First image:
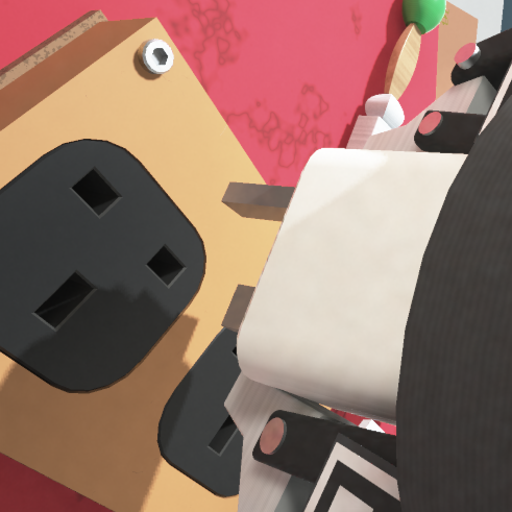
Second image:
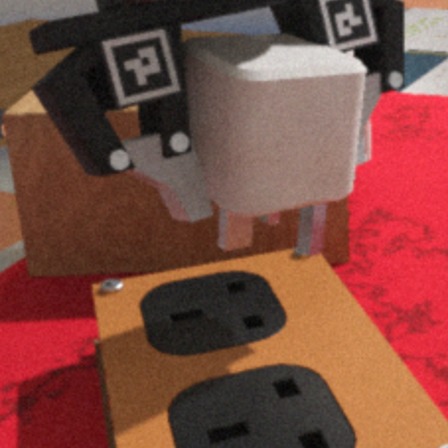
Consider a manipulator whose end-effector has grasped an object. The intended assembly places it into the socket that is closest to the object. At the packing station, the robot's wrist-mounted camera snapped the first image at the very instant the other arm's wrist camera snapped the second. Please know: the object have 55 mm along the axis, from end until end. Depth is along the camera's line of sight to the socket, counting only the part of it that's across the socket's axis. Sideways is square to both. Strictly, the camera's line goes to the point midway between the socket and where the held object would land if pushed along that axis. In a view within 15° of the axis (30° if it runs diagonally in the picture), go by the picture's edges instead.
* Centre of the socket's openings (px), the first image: [97, 268]
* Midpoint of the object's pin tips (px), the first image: [249, 270]
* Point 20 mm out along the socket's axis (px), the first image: [161, 290]
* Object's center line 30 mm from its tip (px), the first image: [387, 292]
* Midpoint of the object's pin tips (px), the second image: [258, 242]
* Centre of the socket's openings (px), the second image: [211, 309]
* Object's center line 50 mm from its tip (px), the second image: [271, 67]
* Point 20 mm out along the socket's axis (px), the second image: [206, 247]
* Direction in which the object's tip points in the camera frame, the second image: [-0.11, 0.94, 0.33]
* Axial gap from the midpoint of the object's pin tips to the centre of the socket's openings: 23.4 mm
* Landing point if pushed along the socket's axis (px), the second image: [263, 316]
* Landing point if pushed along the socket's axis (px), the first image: [174, 249]
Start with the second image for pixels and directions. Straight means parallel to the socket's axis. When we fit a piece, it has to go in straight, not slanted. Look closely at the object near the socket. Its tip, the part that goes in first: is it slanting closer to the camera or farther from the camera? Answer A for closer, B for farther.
B
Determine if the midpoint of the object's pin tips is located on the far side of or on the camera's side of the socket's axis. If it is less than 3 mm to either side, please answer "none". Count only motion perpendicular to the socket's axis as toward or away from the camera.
Camera's side
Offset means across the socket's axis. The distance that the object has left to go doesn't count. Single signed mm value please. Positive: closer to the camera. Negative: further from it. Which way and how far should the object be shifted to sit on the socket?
-7.0
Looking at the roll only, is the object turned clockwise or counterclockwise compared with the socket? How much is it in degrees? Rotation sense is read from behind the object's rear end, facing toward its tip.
Counterclockwise, 16.1°
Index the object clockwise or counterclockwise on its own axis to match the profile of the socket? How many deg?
Clockwise, 16.1°
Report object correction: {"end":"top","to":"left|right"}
{"end":"top","to":"left"}
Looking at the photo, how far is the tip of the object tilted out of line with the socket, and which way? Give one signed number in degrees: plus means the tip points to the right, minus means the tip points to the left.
-6.8°
